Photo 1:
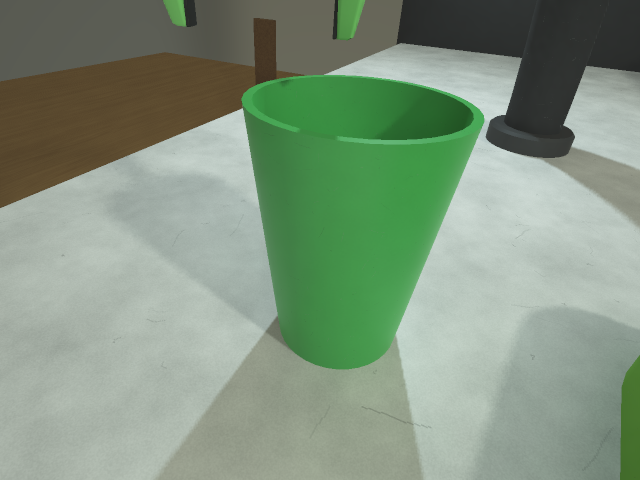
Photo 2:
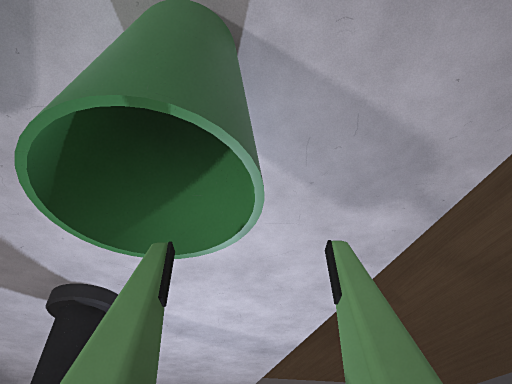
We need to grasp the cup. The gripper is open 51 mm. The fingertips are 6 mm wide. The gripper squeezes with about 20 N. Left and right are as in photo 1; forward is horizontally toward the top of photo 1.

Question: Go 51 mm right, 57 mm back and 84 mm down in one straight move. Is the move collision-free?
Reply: No.
